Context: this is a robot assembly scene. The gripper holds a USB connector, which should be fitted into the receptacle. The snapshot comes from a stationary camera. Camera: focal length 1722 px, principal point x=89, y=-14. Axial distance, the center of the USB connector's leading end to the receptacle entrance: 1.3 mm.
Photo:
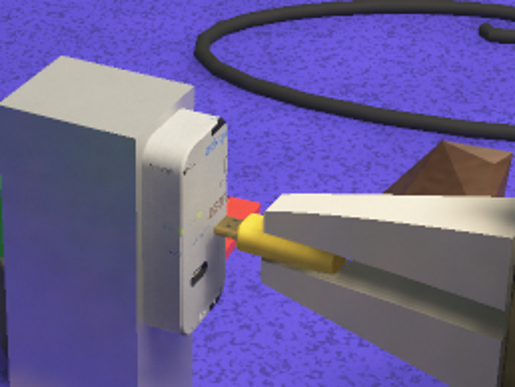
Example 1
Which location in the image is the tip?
x=219, y=224
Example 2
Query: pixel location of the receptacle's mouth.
x=199, y=273
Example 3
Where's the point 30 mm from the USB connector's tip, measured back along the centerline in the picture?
x=329, y=254
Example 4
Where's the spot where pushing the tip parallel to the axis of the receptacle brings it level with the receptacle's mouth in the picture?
x=215, y=223
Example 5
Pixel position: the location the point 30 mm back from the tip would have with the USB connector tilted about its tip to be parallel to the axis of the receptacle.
x=329, y=253
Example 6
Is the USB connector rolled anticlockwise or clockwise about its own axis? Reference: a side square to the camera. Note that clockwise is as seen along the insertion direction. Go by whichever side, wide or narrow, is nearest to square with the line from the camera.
Anticlockwise
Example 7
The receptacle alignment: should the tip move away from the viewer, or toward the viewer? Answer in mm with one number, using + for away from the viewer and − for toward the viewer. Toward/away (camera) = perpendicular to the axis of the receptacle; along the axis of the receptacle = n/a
-2
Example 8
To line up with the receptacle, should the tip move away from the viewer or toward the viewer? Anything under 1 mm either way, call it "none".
Toward
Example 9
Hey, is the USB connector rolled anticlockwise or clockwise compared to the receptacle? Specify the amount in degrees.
Unclear from this view: probably between 14° clockwise and 15° anticlockwise. I'd look again from closer, or from another side.
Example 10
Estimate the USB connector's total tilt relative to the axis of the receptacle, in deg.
0°
